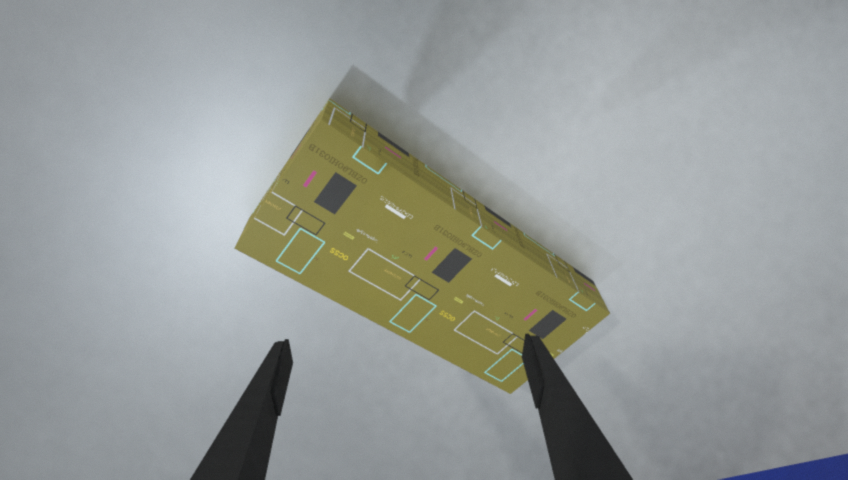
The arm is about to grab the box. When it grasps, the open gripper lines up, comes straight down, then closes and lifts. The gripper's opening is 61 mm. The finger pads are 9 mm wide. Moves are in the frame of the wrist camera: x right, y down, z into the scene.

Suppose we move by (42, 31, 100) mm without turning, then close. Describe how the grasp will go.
It slips out as the fingers close.
